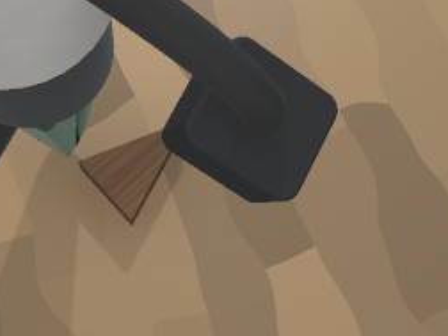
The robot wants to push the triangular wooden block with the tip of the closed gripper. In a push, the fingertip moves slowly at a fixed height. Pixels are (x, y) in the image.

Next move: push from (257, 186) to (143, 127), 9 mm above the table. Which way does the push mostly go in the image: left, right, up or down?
left

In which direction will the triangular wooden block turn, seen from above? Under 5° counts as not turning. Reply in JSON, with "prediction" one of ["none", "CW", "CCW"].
{"prediction": "CCW"}
